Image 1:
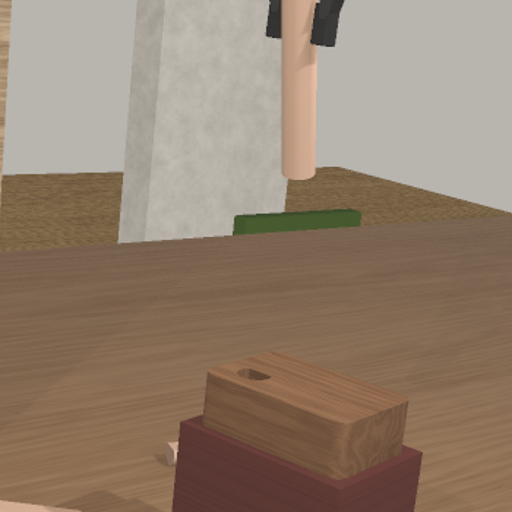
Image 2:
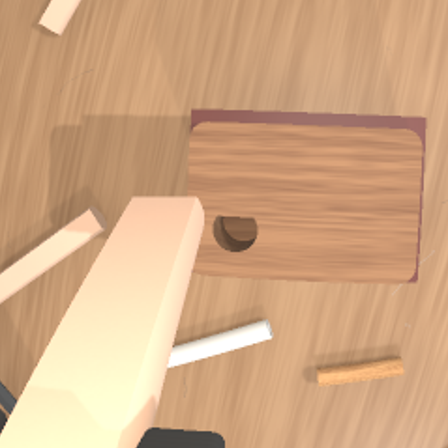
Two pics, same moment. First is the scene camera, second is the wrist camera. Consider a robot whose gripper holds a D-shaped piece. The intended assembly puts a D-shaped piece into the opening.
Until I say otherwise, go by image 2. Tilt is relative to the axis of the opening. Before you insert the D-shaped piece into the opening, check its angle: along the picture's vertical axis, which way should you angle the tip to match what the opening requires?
Down
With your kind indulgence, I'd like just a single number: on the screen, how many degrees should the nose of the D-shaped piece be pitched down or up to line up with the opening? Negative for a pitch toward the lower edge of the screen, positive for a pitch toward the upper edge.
-16.2°
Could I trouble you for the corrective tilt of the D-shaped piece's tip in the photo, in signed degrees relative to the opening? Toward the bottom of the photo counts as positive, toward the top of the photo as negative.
+16.2°
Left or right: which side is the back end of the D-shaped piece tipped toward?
Right
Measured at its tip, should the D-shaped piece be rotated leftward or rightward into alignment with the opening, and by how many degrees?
Rightward, 4.1°
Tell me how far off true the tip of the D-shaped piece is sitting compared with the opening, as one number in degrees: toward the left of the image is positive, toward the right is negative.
4.1°
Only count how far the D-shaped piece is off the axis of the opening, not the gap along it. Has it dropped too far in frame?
No
